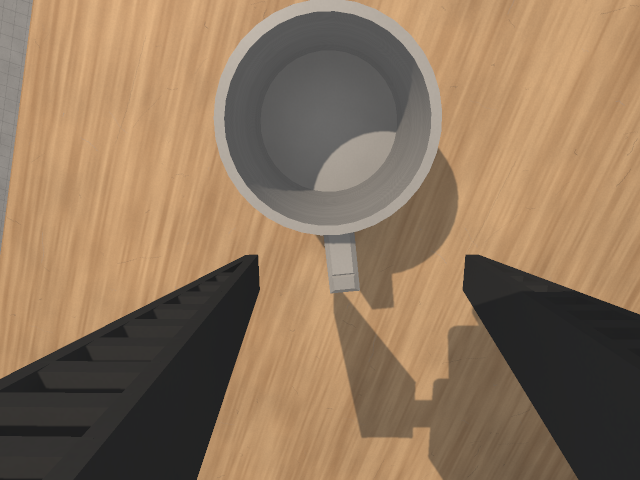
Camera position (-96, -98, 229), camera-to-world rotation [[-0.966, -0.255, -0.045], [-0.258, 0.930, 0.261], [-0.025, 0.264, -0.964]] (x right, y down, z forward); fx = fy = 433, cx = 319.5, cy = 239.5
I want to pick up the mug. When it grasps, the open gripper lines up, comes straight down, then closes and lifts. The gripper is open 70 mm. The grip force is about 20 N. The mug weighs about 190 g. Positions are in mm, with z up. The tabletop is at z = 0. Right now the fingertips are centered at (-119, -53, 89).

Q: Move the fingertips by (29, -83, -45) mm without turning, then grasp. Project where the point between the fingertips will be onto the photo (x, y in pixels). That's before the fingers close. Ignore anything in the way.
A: (342, 21)

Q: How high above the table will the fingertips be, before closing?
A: 44 mm

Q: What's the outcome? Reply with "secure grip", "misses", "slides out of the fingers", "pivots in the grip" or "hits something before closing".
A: slides out of the fingers
